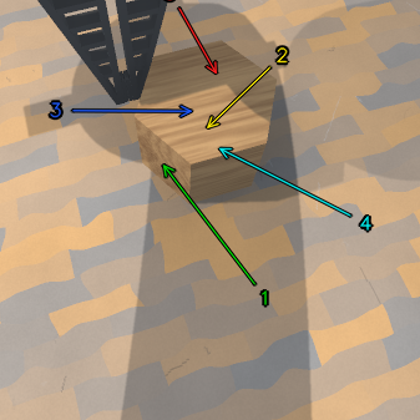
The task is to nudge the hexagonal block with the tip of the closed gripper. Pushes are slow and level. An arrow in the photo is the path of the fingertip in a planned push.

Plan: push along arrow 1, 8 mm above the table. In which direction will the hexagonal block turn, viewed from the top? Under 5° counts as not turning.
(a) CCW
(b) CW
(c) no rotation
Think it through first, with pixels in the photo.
The push goes from [254, 284] to [164, 165].
In the photo, it goes mostly up.
The center of mass is at [204, 124]. Projected to the push's height, it's at [203, 137].
The push's line passes left of the center of mass.
Pushing up, left of the center of mass, turns it clockwise.
Answer: b
